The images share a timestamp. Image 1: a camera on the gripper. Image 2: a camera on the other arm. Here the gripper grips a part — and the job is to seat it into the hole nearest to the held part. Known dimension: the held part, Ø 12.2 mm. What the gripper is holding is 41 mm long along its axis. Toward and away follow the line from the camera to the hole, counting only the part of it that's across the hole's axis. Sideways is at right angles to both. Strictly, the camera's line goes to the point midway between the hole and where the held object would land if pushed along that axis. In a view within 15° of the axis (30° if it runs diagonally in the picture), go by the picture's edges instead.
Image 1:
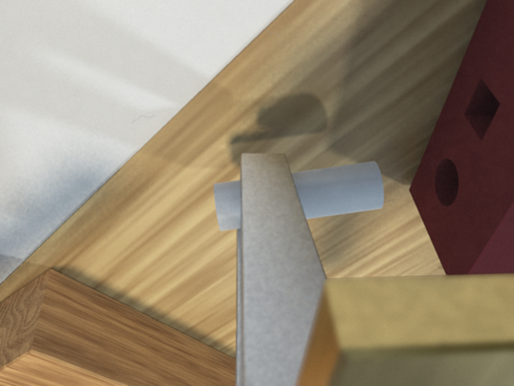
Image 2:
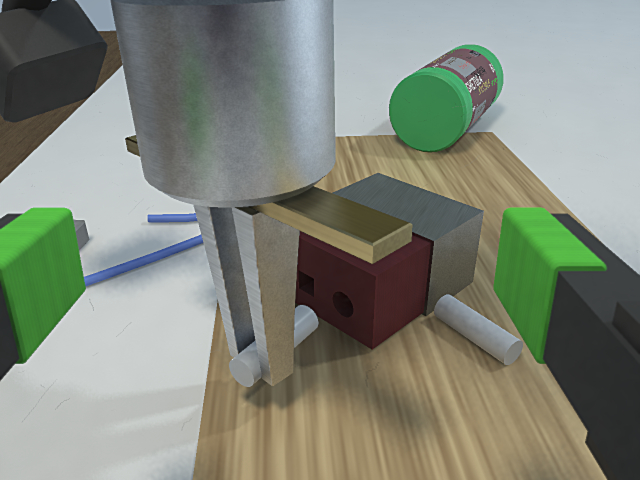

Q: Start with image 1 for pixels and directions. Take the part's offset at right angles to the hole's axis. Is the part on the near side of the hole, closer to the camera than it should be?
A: Yes
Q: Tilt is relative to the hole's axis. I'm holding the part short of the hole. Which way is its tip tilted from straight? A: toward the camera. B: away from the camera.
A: A
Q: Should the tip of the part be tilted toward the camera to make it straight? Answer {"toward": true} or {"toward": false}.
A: {"toward": false}
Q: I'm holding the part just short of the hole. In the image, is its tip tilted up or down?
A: Up
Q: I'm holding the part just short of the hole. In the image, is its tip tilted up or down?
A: Up
